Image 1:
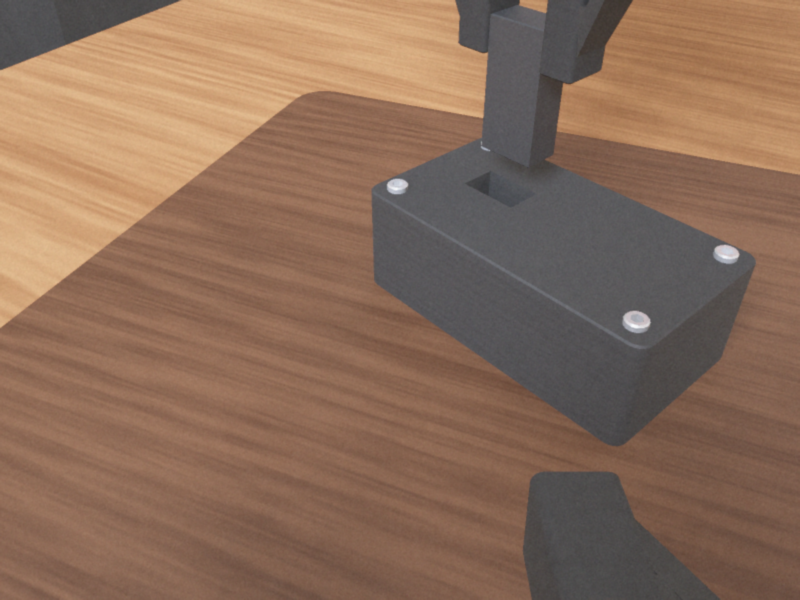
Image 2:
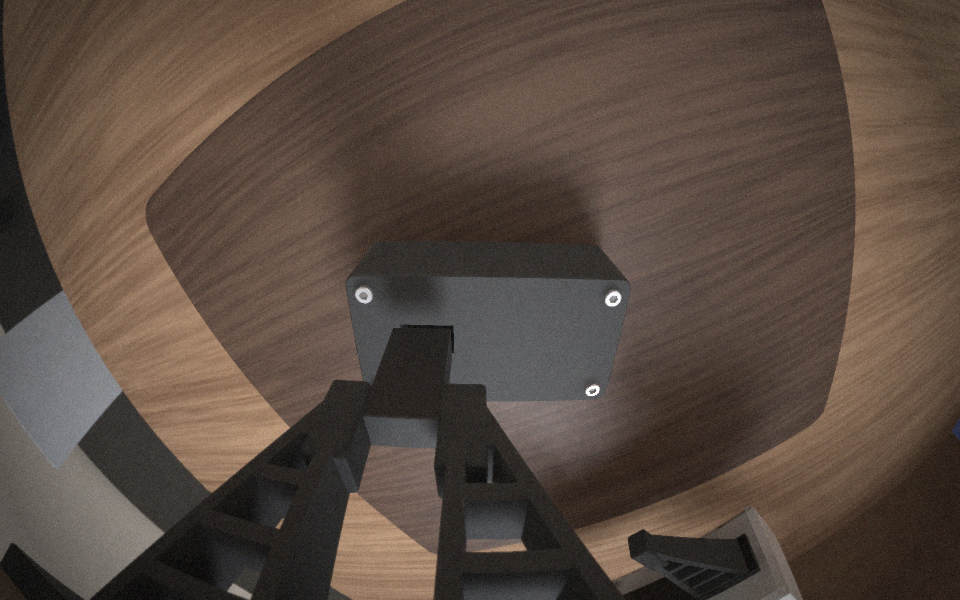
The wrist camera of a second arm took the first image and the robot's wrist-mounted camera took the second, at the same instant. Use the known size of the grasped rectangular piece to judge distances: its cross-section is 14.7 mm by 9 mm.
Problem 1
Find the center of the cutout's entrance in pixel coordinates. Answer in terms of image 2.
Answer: [427, 339]

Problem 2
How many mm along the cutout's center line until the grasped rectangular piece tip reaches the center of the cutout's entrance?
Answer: 8.4 mm

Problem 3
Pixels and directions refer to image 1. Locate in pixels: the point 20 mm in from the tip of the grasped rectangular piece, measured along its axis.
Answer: [525, 69]

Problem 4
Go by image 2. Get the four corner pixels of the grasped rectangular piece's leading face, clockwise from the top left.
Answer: [393, 327], [450, 327], [452, 356], [397, 355]

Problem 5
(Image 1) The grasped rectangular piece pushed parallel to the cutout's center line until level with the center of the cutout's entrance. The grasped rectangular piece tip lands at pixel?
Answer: [513, 182]

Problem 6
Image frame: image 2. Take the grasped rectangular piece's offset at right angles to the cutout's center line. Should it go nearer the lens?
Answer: No

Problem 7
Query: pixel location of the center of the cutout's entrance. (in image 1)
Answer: [500, 188]

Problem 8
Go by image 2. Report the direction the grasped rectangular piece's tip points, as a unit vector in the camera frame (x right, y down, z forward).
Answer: [0.00, -0.46, 0.89]

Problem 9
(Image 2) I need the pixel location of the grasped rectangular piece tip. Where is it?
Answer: [423, 342]

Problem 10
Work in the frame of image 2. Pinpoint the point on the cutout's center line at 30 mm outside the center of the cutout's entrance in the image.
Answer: [411, 414]

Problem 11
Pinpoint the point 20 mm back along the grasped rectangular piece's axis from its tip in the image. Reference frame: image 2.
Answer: [411, 394]

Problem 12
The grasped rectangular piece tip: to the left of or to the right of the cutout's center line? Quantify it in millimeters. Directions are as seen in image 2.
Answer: 0.9 mm left

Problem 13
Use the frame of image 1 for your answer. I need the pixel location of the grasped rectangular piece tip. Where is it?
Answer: [516, 151]

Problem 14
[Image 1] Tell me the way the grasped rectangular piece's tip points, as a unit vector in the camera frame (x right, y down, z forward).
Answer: [0.00, 0.78, 0.63]

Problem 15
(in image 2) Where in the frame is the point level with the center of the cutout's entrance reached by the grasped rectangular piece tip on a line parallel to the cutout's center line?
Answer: [427, 325]

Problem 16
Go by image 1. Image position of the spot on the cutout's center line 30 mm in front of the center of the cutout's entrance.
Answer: [511, 67]

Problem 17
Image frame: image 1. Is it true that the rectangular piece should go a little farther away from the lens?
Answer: No

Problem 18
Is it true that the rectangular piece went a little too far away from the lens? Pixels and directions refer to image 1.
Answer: Yes
